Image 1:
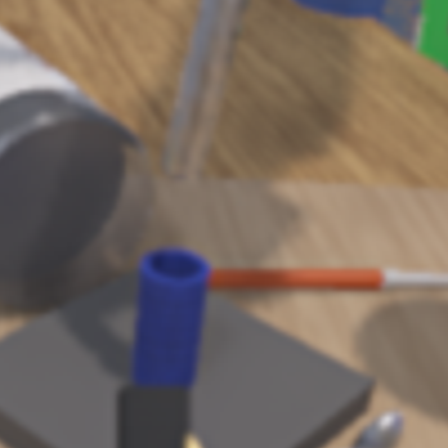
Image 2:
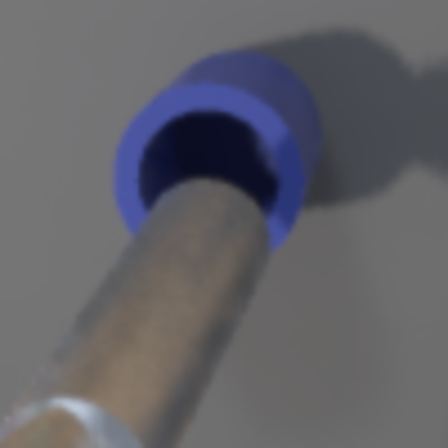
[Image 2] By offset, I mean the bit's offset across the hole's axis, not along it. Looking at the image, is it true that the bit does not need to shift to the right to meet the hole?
Yes

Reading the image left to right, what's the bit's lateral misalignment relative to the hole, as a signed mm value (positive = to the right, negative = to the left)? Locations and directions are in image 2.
+2.4 mm

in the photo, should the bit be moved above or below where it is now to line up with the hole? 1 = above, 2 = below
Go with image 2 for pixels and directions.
1

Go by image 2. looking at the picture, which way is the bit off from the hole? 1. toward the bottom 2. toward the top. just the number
1

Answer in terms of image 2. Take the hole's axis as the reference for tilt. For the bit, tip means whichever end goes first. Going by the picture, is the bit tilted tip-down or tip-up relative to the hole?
tip-up

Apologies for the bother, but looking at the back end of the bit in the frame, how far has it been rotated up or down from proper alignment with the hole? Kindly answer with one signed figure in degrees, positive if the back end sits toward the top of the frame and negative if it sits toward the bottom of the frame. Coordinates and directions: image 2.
-7.2°

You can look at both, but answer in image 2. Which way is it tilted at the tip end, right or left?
right

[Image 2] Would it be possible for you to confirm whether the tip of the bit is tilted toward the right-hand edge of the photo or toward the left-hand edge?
It is tilted toward the right-hand edge.

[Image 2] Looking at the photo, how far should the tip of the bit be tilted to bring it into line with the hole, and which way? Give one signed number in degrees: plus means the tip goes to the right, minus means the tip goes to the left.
-4.5°
